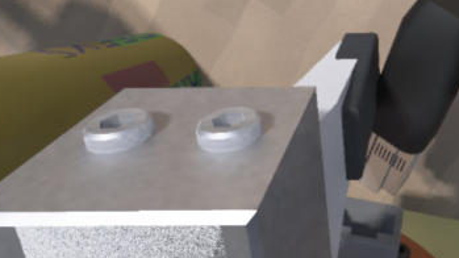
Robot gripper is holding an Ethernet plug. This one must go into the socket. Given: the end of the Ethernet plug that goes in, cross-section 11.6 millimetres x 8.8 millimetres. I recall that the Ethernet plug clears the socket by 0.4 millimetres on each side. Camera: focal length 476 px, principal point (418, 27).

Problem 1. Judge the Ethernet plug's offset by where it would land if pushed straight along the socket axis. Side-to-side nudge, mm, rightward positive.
-1 mm

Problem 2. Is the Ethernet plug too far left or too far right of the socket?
right

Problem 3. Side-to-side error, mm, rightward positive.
1 mm

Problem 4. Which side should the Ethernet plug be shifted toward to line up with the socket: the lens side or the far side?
the lens side

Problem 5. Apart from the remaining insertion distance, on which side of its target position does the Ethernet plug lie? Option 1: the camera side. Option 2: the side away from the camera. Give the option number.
2

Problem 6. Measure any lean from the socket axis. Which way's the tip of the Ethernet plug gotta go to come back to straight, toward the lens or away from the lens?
Toward

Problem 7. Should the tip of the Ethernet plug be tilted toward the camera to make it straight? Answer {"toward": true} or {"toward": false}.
{"toward": true}

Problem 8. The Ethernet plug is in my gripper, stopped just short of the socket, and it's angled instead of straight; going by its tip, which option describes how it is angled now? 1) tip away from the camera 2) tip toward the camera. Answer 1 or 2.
1

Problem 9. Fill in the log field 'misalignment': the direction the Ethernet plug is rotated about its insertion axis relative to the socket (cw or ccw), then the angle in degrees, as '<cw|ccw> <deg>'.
cw 19.7

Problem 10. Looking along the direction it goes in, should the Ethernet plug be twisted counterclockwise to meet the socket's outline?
Yes.

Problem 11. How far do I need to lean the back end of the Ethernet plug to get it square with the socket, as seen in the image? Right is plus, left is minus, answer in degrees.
-9.9°

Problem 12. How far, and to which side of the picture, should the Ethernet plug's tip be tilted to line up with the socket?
9.9° to the right

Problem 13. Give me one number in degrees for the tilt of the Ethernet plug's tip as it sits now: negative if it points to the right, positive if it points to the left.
+9.9°
